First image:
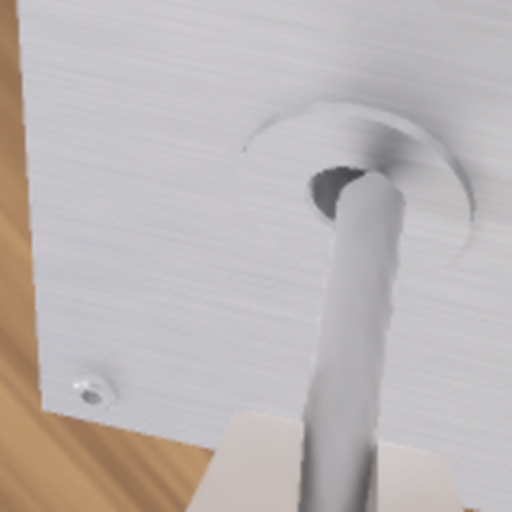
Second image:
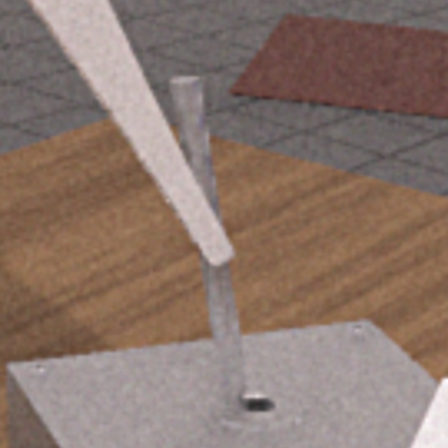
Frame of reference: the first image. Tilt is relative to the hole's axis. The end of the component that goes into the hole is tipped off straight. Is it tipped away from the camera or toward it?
away
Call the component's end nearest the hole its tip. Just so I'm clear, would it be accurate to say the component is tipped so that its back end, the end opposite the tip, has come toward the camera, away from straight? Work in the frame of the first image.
Yes
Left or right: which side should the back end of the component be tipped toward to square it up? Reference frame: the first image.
Left
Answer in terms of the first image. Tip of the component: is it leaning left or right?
Left.
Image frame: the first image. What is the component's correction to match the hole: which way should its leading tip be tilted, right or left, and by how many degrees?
Right, 5.4 degrees
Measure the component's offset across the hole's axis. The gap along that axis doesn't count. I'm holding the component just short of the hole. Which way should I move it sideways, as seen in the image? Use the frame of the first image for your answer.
Left.
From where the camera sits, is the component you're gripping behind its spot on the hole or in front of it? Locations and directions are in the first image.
In front
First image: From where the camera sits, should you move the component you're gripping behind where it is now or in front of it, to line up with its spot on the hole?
Behind
